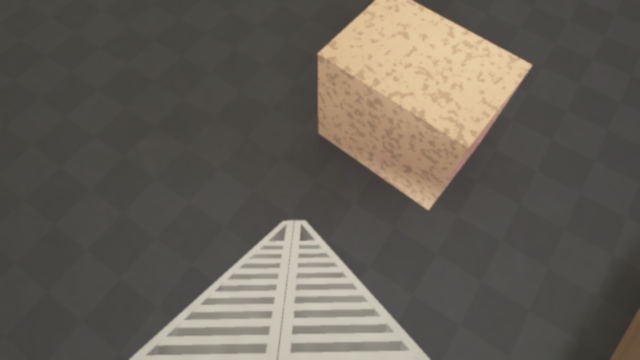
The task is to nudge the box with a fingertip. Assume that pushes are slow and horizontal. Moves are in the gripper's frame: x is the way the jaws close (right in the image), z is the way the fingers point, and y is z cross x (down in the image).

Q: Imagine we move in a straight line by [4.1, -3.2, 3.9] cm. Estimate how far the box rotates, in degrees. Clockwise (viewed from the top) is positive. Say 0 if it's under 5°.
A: 0
